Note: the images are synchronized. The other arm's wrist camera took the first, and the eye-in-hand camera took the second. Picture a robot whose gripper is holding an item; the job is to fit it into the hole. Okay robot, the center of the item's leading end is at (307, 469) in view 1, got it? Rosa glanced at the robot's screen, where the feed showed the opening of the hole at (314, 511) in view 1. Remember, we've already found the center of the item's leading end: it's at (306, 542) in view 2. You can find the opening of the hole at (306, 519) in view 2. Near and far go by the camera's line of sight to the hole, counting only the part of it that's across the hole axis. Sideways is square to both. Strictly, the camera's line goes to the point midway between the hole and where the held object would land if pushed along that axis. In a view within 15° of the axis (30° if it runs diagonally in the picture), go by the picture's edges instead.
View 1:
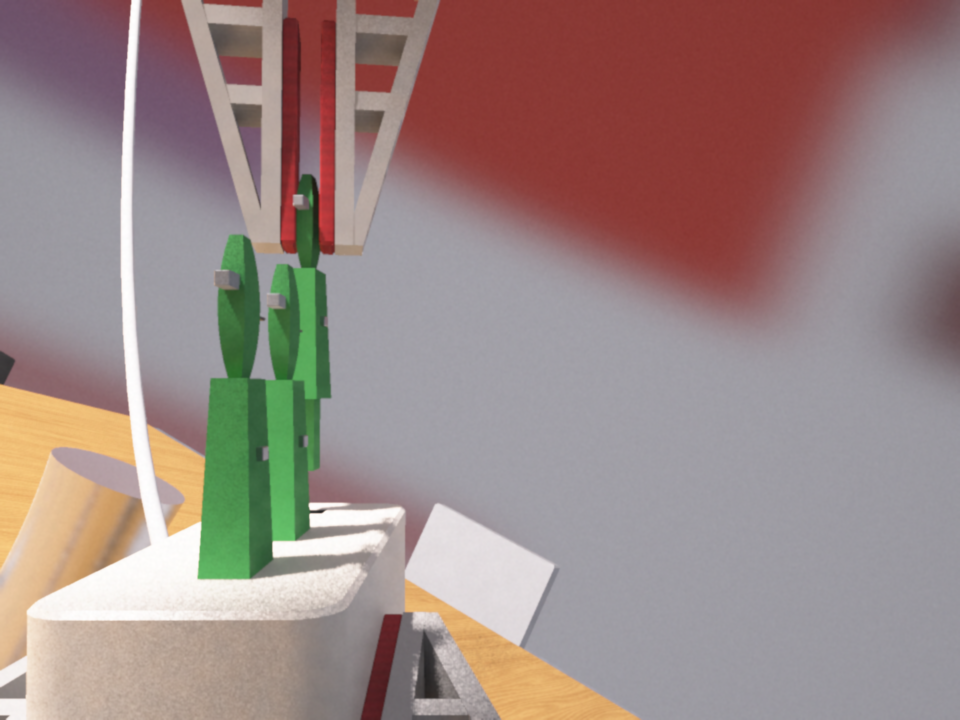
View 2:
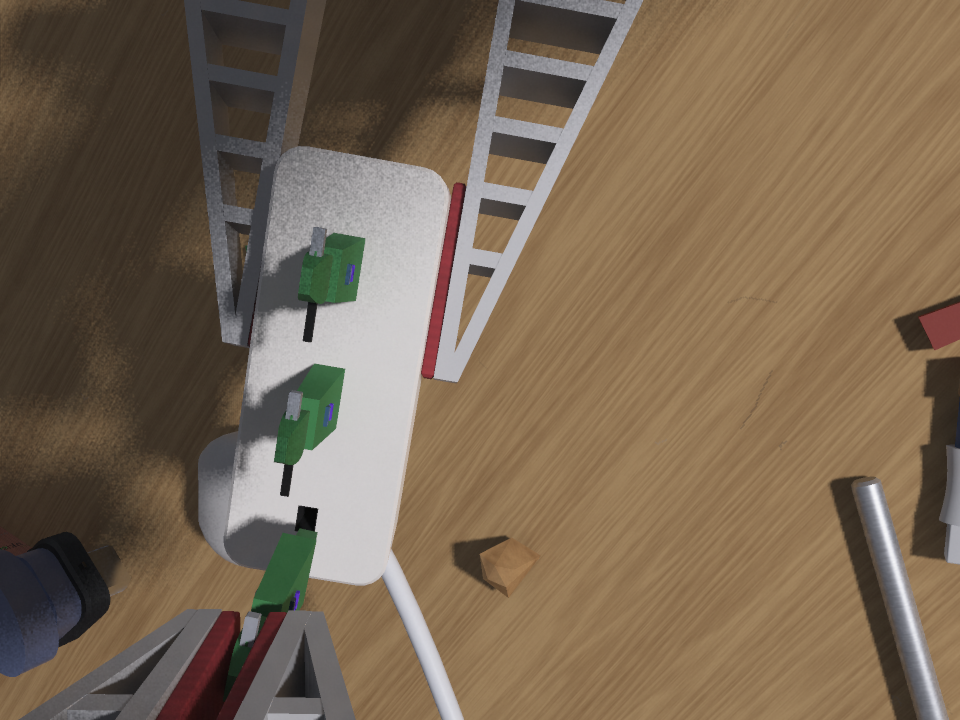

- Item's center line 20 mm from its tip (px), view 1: (308, 330)
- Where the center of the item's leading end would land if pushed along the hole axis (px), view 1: (307, 510)
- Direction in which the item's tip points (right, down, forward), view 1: [0.00, 1.00, -0.03]
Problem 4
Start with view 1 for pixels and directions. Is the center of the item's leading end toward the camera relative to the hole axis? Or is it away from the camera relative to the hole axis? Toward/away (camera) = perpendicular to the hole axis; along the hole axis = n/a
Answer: Away
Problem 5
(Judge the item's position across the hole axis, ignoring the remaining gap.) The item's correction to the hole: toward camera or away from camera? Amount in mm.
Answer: Toward camera, 1 mm.
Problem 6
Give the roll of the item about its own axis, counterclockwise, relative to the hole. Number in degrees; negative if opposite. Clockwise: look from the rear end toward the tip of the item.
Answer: -3
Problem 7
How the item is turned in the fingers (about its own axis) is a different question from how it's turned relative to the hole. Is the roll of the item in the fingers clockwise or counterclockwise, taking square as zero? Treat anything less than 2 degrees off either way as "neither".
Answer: Clockwise
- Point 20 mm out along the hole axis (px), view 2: (279, 569)
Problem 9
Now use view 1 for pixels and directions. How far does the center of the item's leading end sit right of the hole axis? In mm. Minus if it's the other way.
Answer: -1
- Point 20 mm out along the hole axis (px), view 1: (314, 371)
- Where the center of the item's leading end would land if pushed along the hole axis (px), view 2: (313, 528)
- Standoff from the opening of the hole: 6 mm
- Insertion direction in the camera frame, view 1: [0.00, 1.00, -0.03]
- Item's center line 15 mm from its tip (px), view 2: (286, 582)
